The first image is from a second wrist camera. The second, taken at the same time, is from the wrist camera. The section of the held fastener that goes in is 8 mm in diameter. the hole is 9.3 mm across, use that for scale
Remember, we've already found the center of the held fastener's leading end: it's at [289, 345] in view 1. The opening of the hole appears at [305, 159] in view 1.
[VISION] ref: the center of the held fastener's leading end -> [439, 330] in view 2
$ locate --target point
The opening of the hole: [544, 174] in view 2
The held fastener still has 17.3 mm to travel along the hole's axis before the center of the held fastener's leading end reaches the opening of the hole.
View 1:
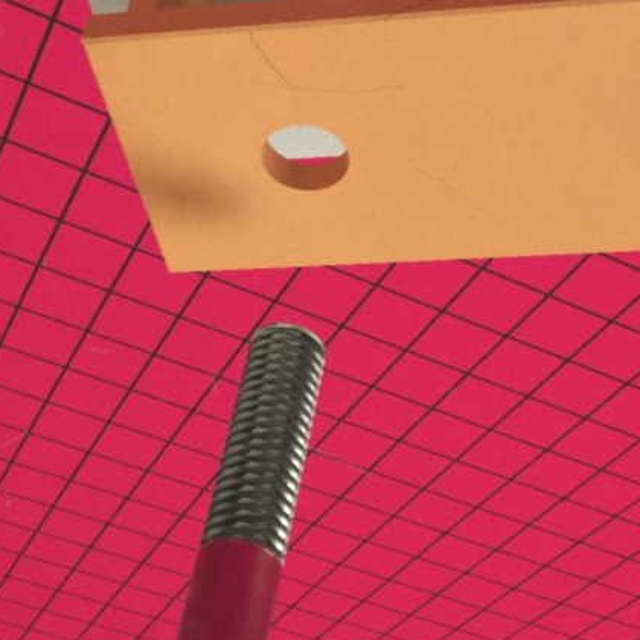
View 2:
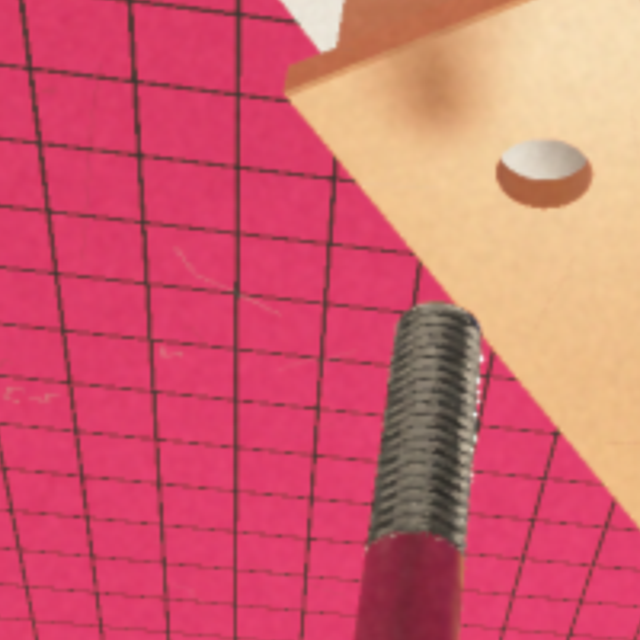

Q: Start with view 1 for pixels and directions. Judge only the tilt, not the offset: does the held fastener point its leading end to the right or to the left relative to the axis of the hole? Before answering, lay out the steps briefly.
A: Leading end at [289, 345]
30 mm back along its center line: [228, 610]
If it were straight, that would be at [255, 615]
The difference has a component of 26.8 px to the left
At about 11.5 px/mm, that's 26.8 / 11.5 = 2.3 mm
Its tail end leans asin(2.3 / 30) = 4° that way, so its leading end points to the right
Final answer: right

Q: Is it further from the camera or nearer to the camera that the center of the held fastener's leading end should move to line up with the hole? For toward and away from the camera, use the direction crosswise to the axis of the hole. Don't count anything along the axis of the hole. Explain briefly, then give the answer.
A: View 1: leading end at [289, 345], hole at [305, 159]
View 2: leading end at [439, 330], hole at [544, 174]
Let g be the gap along the axis, d the offset away from view 1's camera, and s the offset to the right in view 1
s ≈ 0.8 mm
In view 1 it looks 18.8 mm out along the axis: 0.69 g + 0.72 d = 18.8
In view 2 it looks -9.0 mm across the axis (right is positive): -0.98 d + 0.22 s = -9.0
Solving: g = 17.5 mm, d = 9.4 mm
Final answer: nearer
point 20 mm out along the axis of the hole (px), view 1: [286, 305]
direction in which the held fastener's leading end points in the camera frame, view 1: [0.15, -0.77, 0.62]
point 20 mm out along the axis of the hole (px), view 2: [540, 335]
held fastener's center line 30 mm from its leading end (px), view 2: [408, 615]
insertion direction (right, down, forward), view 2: [0.01, -0.74, 0.67]
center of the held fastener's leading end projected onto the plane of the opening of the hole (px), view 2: [450, 193]
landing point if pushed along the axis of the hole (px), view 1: [304, 221]

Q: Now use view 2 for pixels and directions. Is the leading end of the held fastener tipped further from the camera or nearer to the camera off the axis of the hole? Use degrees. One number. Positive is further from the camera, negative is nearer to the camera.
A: 4

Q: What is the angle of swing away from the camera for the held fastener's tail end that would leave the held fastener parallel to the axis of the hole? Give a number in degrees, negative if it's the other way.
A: 4
